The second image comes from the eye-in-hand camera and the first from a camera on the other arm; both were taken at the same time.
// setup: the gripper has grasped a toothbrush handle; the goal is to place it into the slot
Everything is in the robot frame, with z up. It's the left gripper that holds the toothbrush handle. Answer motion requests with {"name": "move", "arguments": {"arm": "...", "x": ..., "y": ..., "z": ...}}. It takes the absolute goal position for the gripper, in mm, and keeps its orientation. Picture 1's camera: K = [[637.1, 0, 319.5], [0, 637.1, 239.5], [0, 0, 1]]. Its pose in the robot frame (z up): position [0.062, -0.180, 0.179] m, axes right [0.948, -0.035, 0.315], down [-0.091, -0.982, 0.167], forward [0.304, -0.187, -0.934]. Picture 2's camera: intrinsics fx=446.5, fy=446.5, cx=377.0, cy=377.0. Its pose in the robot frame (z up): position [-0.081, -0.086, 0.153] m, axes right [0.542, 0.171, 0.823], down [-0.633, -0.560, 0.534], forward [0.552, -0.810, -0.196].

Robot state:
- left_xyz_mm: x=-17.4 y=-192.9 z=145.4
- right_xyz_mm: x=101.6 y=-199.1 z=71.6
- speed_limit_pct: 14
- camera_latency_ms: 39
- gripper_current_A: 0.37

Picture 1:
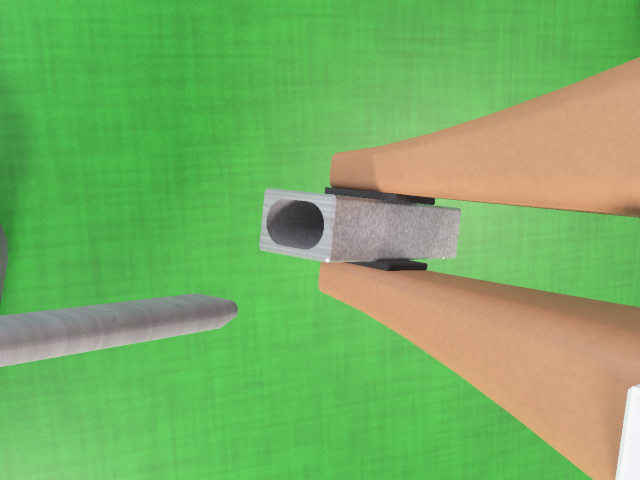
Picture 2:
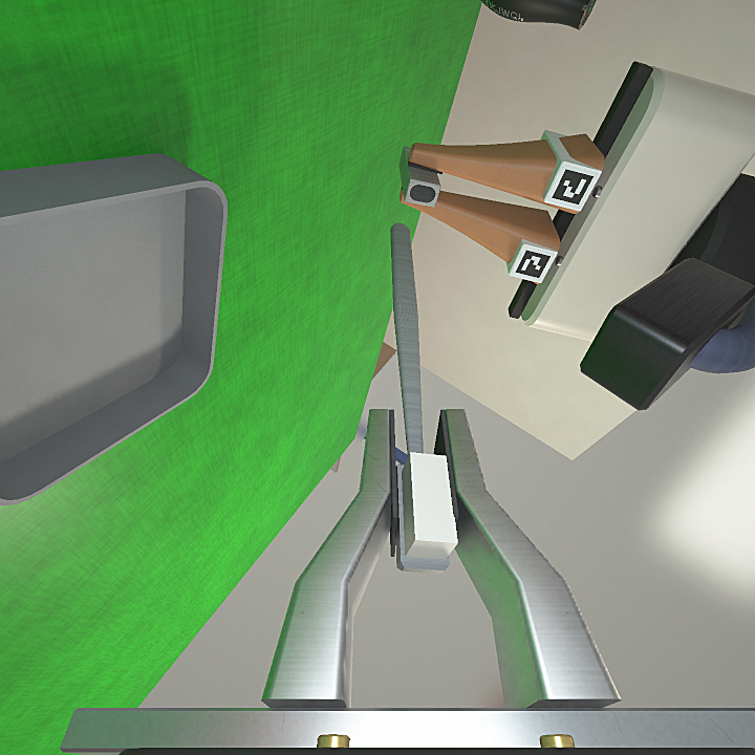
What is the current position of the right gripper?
x=101.6 y=-199.1 z=71.6
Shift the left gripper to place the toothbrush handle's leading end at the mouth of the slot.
{"name": "move", "arguments": {"arm": "left", "x": -6.7, "y": -180.5, "z": 147.6}}
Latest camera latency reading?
39 ms
